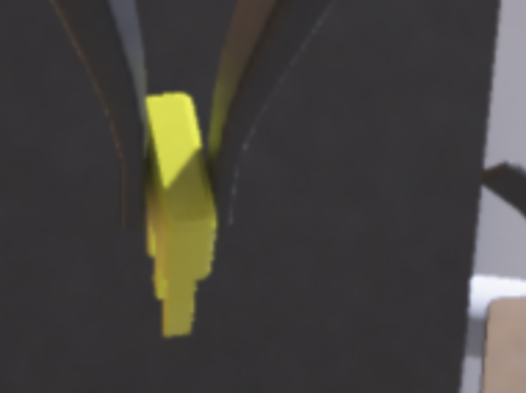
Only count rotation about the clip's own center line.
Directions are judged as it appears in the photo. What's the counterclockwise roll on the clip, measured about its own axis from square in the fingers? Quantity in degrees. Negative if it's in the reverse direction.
9.4
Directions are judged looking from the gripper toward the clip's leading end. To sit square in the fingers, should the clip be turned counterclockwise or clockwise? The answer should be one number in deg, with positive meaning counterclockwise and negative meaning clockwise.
-9.4
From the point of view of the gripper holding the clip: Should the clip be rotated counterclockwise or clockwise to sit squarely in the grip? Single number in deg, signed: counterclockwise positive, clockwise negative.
-9.4
